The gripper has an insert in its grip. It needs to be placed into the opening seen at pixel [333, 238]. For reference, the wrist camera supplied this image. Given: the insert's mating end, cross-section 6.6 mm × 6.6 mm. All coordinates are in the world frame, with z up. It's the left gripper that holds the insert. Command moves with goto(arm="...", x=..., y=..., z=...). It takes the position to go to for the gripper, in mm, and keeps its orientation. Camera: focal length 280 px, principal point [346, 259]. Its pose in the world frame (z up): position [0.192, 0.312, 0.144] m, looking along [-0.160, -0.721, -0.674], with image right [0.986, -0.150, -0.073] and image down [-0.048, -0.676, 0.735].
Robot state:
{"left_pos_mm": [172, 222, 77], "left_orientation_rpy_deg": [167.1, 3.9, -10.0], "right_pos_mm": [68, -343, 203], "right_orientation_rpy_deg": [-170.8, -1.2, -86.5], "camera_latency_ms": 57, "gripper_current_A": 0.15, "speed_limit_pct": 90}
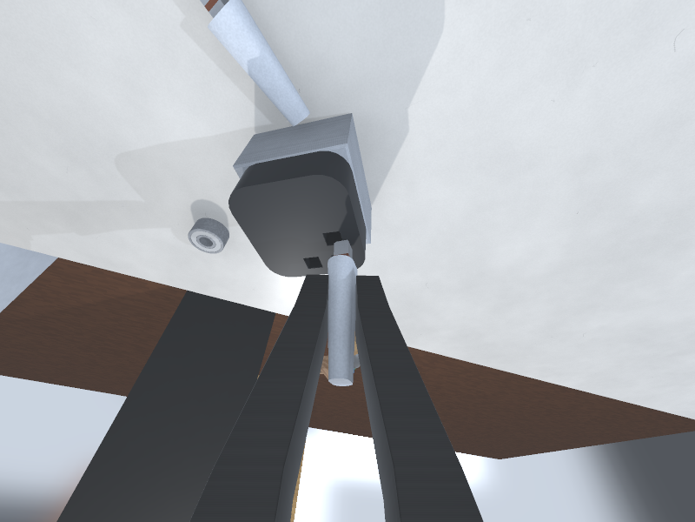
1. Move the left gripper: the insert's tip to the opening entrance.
goto(arm="left", x=168, y=225, z=76)

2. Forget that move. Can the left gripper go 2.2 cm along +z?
goto(arm="left", x=172, y=222, z=99)
